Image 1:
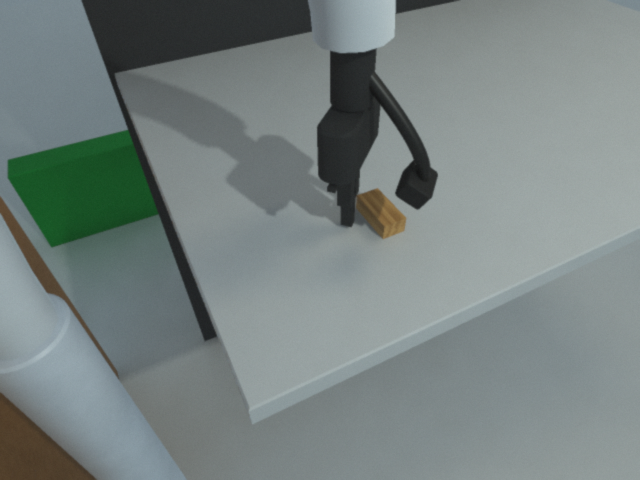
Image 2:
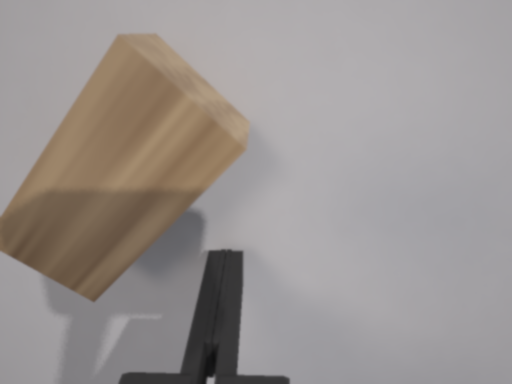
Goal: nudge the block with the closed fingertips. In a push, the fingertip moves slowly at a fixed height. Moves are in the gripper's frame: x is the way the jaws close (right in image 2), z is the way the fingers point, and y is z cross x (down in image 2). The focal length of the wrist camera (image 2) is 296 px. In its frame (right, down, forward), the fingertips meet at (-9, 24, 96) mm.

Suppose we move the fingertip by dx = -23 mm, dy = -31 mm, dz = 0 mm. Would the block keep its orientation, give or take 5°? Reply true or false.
true
